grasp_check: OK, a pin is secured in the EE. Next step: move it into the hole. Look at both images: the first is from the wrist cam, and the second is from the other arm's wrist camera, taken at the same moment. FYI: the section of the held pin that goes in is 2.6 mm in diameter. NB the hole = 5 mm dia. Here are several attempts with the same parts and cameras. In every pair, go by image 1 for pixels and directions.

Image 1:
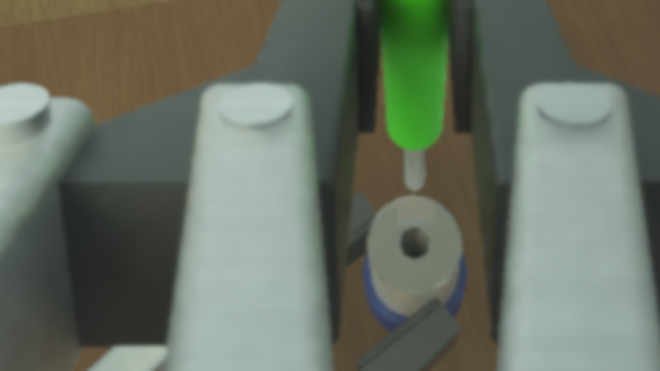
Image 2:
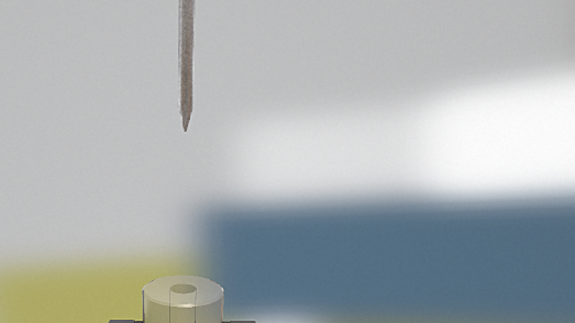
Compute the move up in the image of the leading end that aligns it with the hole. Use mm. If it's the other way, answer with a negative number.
0.0
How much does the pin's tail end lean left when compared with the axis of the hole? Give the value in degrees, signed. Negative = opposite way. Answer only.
0
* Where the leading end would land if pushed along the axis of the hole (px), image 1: (414, 243)

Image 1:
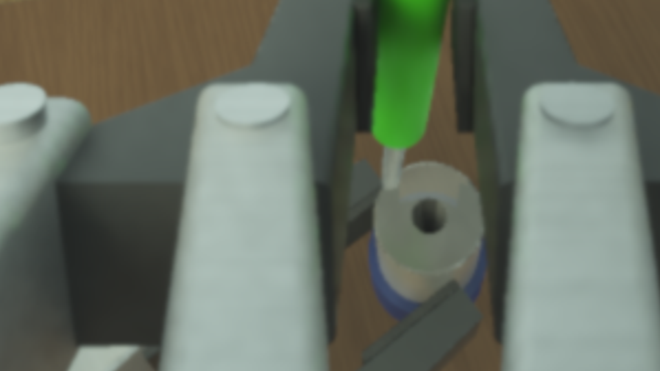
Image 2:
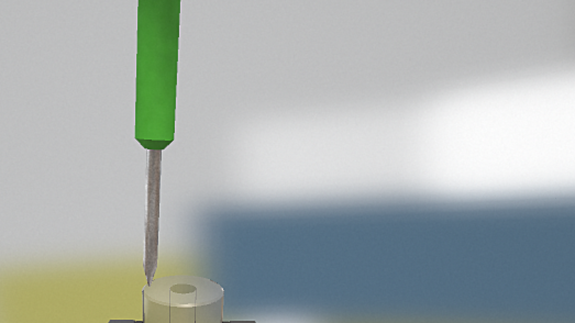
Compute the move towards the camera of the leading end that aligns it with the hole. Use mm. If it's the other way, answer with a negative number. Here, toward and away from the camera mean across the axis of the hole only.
3.7
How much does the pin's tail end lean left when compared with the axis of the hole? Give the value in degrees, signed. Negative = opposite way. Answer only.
-3
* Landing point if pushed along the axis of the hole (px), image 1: (389, 190)

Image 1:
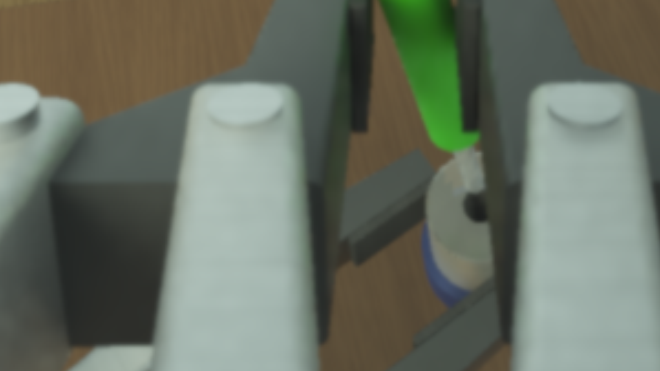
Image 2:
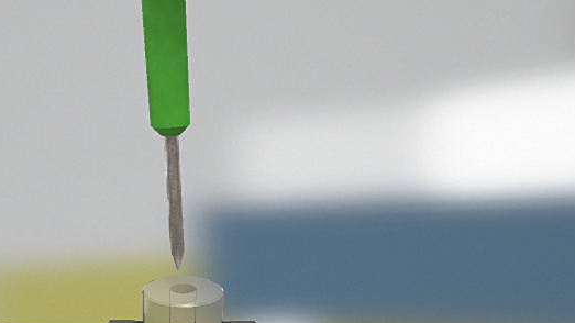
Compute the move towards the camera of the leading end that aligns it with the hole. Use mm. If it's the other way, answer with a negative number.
0.8
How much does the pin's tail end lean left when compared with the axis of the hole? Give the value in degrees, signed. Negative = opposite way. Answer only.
5
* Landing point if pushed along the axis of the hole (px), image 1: (476, 199)
